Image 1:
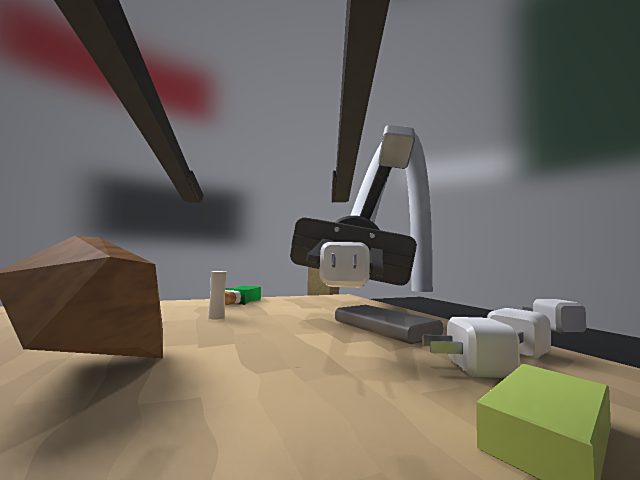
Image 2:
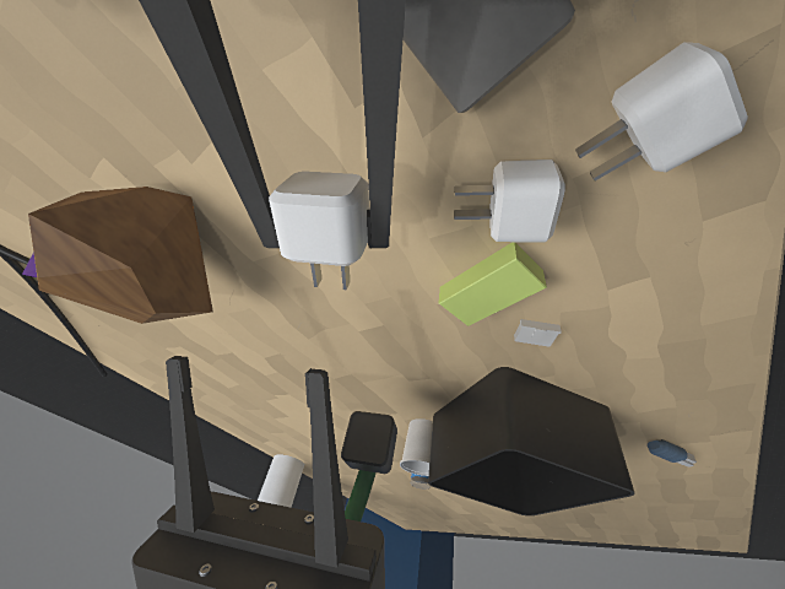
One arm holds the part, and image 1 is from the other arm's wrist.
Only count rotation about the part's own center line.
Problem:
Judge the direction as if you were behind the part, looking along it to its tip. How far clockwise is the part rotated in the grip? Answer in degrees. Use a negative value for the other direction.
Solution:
10
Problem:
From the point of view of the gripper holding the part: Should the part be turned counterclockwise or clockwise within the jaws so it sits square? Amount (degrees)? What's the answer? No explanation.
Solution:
10° counterclockwise
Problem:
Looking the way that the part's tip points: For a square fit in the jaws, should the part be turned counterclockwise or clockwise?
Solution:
Counterclockwise
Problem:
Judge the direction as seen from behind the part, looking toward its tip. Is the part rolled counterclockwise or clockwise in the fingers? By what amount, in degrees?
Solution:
10° clockwise
